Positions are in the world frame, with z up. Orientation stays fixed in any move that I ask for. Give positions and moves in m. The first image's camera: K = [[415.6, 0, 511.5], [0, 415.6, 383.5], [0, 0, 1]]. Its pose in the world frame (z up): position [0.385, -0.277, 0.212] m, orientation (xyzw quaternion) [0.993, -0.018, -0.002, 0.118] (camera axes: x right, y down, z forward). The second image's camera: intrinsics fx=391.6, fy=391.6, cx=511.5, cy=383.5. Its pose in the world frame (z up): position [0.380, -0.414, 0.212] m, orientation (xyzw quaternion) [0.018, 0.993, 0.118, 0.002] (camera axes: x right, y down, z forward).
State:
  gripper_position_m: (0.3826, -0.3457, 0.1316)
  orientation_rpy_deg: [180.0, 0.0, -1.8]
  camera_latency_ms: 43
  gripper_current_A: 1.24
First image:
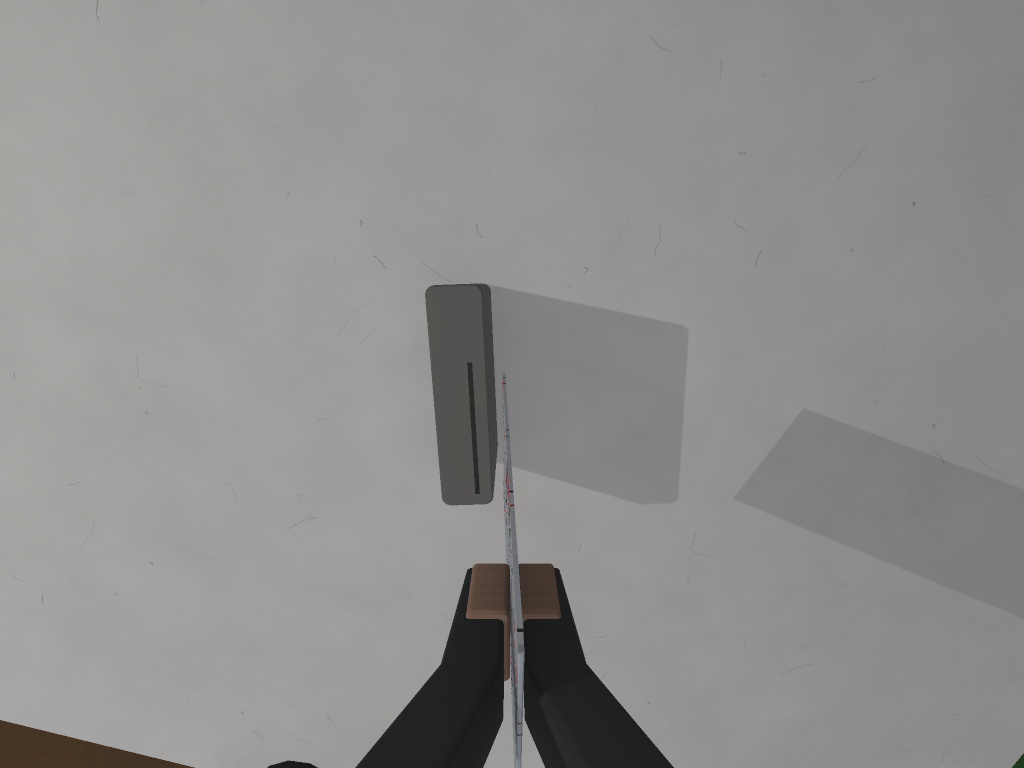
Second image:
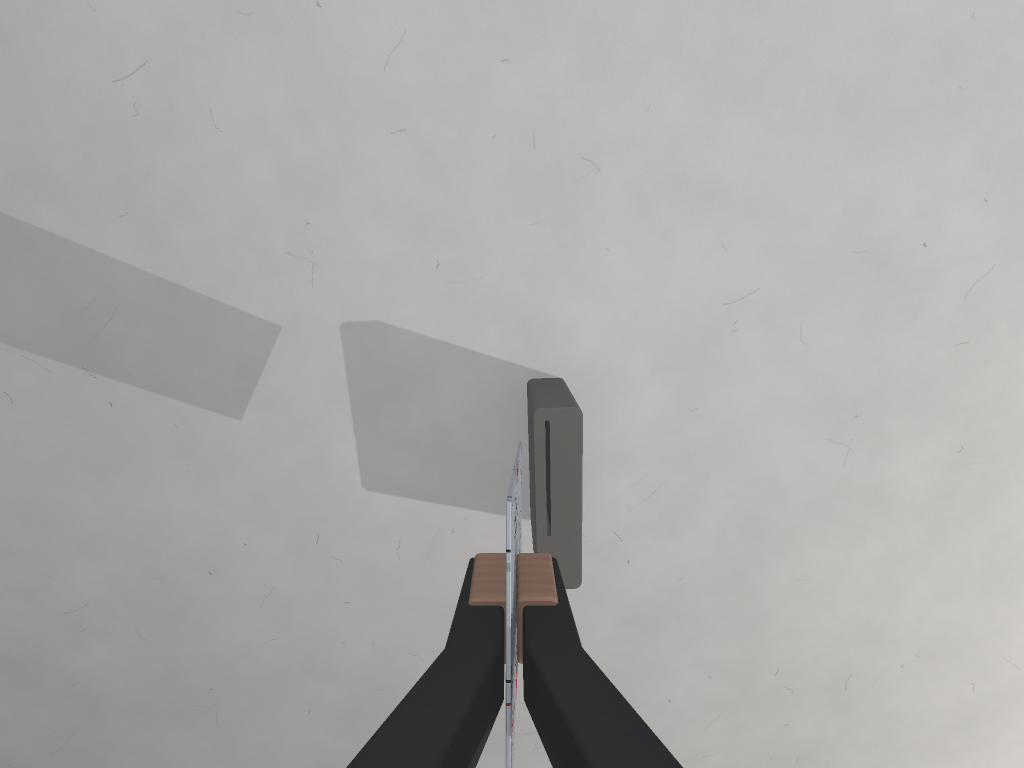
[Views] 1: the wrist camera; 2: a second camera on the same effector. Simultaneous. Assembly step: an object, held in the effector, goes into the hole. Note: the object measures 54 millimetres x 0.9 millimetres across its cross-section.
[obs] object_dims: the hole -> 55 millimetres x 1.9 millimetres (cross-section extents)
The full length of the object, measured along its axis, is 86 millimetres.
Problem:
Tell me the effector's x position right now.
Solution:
0.3826 m
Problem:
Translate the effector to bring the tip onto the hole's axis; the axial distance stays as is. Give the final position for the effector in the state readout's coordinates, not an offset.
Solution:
(0.3700, -0.3482, 0.1316)
